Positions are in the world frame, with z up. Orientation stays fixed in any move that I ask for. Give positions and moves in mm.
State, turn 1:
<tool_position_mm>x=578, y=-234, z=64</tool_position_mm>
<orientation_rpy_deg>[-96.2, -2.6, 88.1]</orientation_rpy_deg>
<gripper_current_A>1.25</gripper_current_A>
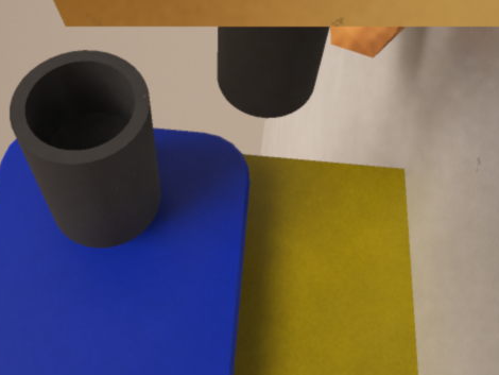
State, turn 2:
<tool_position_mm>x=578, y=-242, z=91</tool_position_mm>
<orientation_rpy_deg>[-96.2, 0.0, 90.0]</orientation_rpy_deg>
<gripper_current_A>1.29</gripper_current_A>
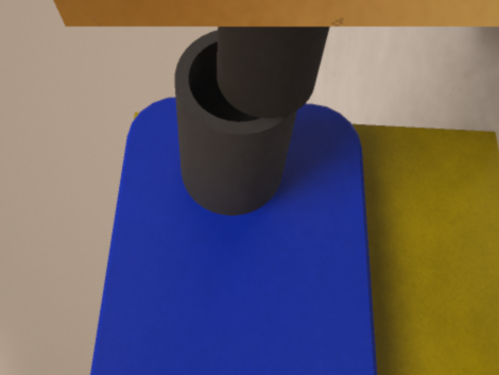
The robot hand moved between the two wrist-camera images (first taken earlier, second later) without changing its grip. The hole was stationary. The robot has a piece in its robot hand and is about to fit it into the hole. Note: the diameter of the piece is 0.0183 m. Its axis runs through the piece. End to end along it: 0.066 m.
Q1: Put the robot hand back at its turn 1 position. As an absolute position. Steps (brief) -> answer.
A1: Now at x=578, y=-242, z=91
Move by x=0, y=8, z=-27
x: 578 + 0 = 578
y: -242 + 8 = -234
z: 91 - 27 = 64
So: x=578, y=-234, z=64
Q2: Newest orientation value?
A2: [-96.2, 0.0, 90.0]
